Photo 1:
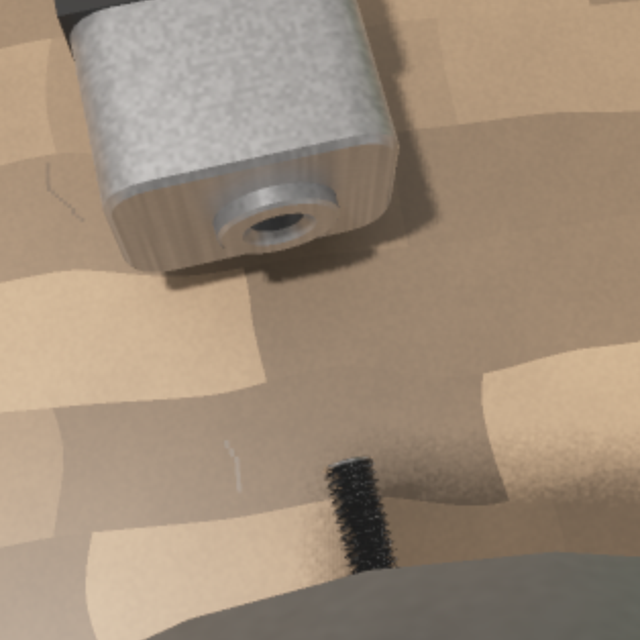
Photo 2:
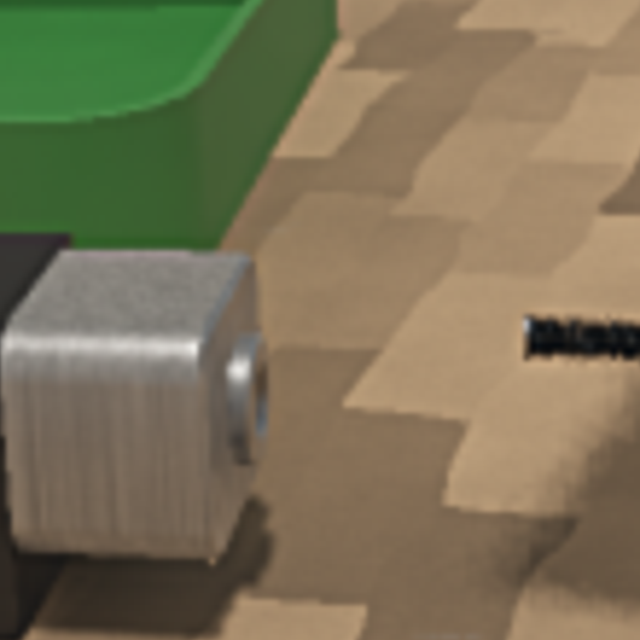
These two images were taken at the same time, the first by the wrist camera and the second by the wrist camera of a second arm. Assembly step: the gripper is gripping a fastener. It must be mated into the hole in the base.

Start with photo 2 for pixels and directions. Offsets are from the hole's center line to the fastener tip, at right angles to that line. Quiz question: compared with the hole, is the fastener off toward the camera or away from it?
Toward it

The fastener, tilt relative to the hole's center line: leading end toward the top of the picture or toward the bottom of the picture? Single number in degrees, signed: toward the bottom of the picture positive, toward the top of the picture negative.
-1

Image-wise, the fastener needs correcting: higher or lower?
Lower

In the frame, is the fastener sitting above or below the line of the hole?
Above
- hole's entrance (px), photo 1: (279, 229)
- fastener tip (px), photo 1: (347, 462)
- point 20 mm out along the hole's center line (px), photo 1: (324, 410)
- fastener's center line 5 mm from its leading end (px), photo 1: (360, 516)
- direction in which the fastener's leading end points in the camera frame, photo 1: [-0.23, -0.92, 0.33]
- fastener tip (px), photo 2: (524, 336)
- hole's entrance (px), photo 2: (261, 400)
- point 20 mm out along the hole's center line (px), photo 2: (457, 407)
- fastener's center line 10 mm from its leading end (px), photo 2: (626, 340)
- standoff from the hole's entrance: 26.8 mm
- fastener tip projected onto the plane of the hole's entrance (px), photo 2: (259, 330)
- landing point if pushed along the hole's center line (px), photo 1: (282, 201)

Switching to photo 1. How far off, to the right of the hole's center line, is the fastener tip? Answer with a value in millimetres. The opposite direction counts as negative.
+1.0
